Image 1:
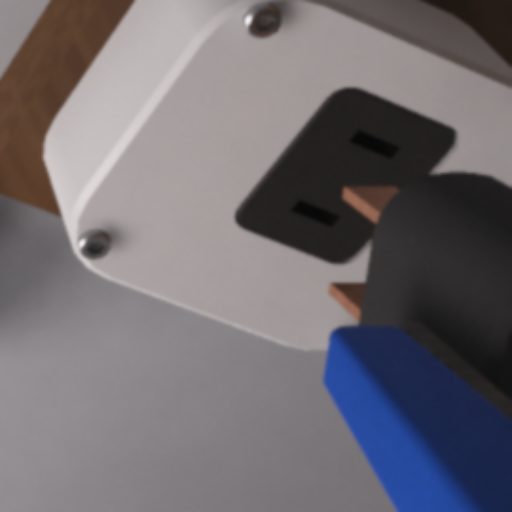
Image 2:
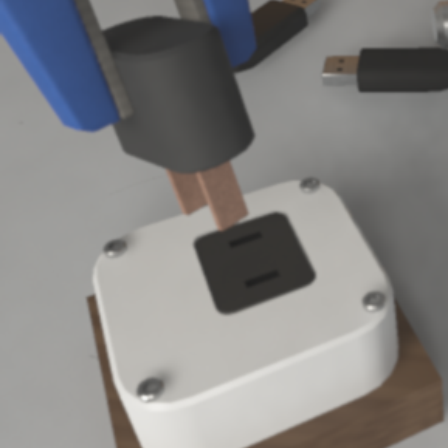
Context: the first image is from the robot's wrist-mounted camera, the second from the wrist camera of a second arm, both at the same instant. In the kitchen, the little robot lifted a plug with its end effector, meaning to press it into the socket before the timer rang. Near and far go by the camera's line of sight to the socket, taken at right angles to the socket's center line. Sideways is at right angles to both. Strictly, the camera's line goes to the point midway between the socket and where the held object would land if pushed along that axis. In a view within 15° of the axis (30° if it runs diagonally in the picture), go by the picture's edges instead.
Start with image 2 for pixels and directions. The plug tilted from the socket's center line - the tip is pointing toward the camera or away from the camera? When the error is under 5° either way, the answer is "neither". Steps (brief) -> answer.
If it were straight, the plug would be seen about 49° from end-on
It's seen about 64° from end-on
Its back end leans 64 - 49 = 15° away from the camera, so its tip points toward the camera
So: toward
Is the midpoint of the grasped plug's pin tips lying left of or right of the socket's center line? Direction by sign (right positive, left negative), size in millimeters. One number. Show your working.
Tip at (216, 215), socket at (253, 258)
Gap along the axis ≈ 14.8 mm
Pushed straight in, it lands at (229, 267)
Its miss has a component of 25.2 px left
Scale that way ≈ 5.07 px/mm
Offset = 25.2 / 5.07 = 5.0 mm
So: -5.0
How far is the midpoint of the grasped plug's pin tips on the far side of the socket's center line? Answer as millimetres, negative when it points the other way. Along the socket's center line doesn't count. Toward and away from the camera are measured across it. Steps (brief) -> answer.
Image 2: tip at (216, 215), socket at (253, 258)
Image 1: tip at (359, 239), socket at (344, 179)
Let g be the gap along the axis, d the offset away from image 2's camera, and s the offset to the right in image 2
s ≈ -5.0 mm
In image 2 it looks 10.1 mm out along the axis: 0.71 g + 0.7 d + 0.01 s = 10.1
In image 1 it looks 7.0 mm out along the axis: 0.69 g - 0.28 d + 0.67 s = 7.0
Solving: g = 14.8 mm, d = -0.5 mm
So: -0.5
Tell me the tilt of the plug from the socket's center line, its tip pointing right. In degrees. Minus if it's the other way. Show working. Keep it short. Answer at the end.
Tip at (216, 215)
30 mm back along its center line: (163, 78)
If it were straight, that would be at (183, 91)
The difference has a component of 17.4 px left
At about 5.97 px/mm, that's 17.4 / 5.97 = 2.9 mm
Its back end leans asin(2.9 / 30) = 6° that way, so its tip points right
So: 6
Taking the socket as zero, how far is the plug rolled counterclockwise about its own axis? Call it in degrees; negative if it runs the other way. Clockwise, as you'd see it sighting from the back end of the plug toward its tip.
22
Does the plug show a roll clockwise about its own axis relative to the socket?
no
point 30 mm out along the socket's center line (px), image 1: (453, 339)
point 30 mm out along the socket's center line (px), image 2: (227, 148)
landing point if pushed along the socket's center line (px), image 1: (313, 168)
